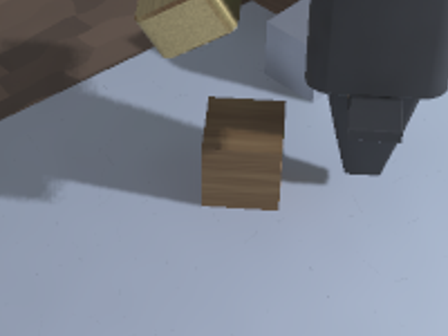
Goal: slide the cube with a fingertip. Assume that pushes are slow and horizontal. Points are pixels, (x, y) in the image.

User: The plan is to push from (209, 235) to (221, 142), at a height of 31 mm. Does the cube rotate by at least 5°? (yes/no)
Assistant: yes
